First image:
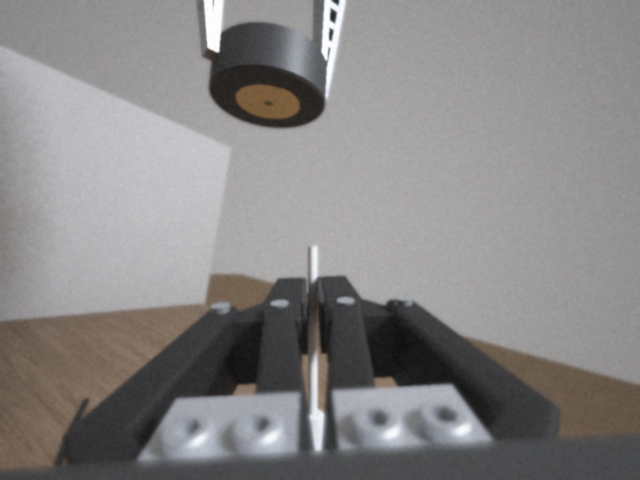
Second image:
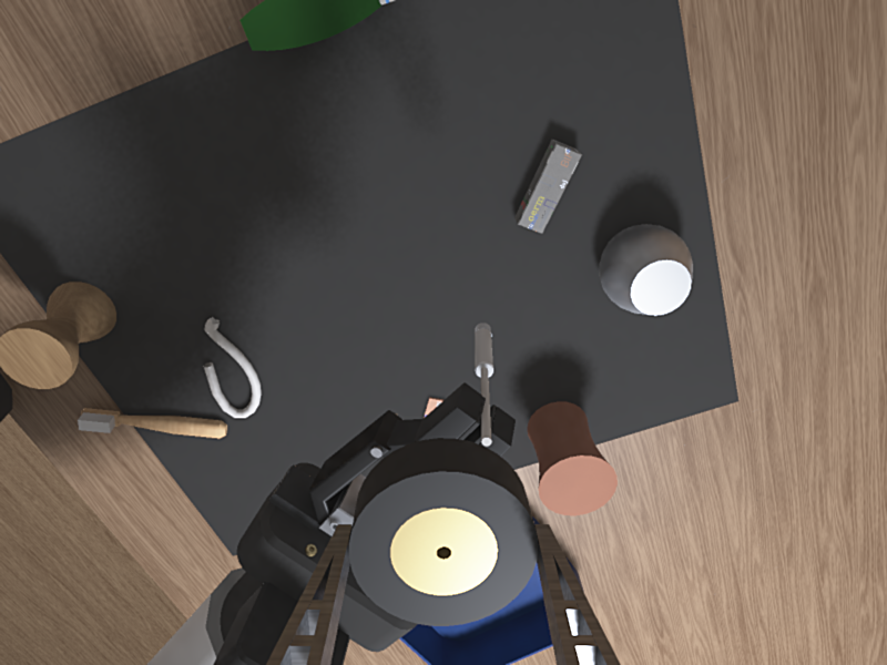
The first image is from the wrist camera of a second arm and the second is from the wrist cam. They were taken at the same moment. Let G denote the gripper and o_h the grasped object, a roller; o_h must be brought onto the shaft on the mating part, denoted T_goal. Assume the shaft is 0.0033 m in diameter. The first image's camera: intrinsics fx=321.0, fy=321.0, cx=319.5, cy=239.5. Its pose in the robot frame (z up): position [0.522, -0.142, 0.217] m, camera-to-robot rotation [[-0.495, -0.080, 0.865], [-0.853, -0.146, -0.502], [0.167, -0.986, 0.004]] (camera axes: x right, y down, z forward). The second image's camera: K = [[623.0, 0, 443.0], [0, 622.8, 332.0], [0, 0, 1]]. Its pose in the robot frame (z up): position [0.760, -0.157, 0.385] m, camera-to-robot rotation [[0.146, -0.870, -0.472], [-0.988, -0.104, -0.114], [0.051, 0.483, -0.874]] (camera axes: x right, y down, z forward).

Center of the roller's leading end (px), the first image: (268, 103)
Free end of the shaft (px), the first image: (312, 246)
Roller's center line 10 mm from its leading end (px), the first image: (270, 79)
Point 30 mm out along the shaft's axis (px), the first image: (312, 167)
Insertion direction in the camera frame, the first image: [0.00, 1.00, -0.06]
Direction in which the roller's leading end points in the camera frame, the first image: [-0.06, 0.99, -0.11]
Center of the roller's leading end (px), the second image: (442, 511)
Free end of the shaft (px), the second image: (486, 441)
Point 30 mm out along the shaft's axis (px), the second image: (488, 493)
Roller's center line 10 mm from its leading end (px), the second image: (443, 537)
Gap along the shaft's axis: 55.6 mm
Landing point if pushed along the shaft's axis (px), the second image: (450, 410)
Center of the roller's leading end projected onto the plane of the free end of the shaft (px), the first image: (267, 246)

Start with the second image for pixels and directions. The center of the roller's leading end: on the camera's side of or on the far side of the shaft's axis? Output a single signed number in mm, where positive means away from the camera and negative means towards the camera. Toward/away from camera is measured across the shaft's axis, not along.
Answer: -11.7

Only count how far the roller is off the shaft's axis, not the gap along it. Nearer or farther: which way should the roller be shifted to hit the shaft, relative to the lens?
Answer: Farther

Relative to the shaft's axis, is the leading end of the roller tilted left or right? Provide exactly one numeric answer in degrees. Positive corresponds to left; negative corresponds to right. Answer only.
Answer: 4

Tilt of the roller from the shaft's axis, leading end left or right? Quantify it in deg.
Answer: 4° left

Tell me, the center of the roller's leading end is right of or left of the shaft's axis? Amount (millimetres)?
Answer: 12.7 mm left

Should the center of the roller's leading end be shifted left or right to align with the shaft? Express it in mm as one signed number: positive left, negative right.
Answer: -12.7
